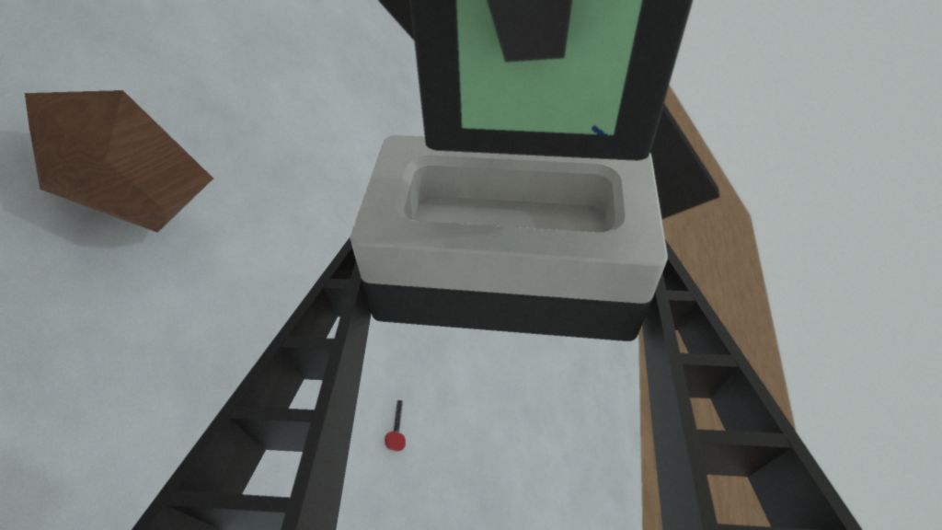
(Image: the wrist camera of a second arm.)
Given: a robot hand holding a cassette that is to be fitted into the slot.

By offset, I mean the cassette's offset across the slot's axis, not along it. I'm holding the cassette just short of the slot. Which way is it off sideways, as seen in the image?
Right.

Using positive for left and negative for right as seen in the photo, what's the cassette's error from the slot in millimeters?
-3.9 mm

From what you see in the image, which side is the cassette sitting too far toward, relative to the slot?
The right
